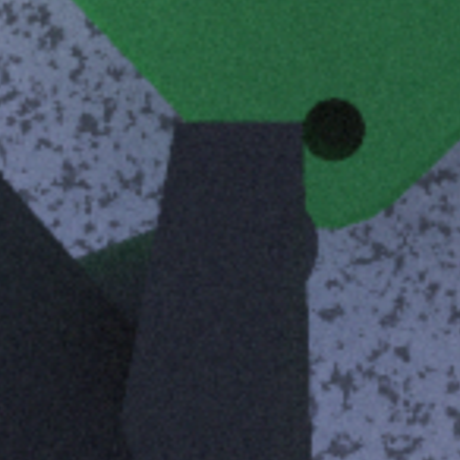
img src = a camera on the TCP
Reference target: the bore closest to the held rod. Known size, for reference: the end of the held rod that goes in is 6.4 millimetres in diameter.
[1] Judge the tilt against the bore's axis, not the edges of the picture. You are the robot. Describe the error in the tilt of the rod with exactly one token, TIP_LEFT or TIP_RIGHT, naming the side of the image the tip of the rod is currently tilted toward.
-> TIP_RIGHT
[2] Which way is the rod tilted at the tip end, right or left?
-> Right
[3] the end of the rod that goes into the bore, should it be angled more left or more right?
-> left
